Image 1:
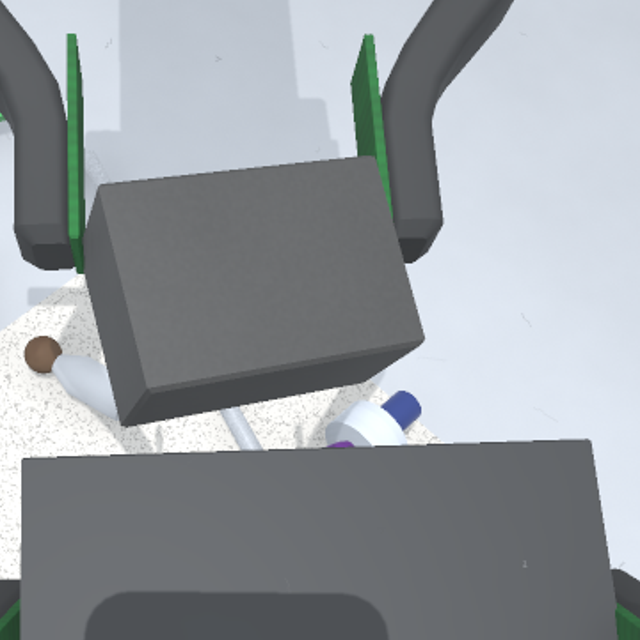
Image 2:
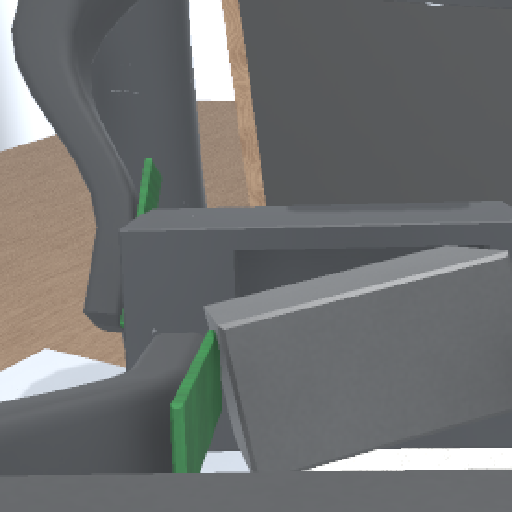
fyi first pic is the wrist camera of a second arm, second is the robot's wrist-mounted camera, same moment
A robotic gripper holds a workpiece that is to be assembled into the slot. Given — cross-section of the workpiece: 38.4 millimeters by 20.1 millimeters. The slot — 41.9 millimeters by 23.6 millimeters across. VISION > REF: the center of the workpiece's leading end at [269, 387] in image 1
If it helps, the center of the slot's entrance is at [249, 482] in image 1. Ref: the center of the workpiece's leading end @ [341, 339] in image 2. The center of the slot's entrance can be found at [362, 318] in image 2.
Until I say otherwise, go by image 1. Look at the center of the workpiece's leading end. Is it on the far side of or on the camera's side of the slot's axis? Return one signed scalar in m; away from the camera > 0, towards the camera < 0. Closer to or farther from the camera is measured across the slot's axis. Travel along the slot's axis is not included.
0.0004

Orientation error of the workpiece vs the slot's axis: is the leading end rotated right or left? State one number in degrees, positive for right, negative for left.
10.5

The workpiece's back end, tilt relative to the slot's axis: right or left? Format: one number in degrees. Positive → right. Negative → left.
-10.5

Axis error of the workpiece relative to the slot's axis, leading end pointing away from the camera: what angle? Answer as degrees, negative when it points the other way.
8.6

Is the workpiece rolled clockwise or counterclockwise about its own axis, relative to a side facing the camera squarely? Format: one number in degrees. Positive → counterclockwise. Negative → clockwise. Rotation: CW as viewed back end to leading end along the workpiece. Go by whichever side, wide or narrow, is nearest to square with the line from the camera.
21.2

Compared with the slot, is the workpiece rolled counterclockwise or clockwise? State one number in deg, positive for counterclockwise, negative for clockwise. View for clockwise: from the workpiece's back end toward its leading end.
11.2

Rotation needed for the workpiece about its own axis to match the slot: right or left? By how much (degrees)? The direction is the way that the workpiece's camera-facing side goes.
11.2° left

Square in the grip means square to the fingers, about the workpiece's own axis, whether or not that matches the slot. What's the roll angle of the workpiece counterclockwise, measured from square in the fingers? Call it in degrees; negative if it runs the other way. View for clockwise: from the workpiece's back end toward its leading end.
12.0
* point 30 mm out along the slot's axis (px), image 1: [236, 275]
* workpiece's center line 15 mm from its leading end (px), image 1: [243, 284]
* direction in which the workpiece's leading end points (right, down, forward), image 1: [0.24, 0.96, -0.11]
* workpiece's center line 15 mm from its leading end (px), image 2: [364, 352]
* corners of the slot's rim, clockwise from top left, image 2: [233, 250], [490, 244], [491, 385], [238, 390]
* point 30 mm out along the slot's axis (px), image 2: [369, 370]
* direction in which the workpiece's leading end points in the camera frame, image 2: [-0.16, 0.03, 0.99]
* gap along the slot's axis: 0.0132 m
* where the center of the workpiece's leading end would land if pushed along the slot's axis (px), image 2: [341, 318]
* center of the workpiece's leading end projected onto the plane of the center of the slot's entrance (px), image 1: [276, 481]

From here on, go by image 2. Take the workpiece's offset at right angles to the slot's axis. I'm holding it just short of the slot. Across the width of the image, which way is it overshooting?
To the left.

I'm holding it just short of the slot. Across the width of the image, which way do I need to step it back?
To the right.
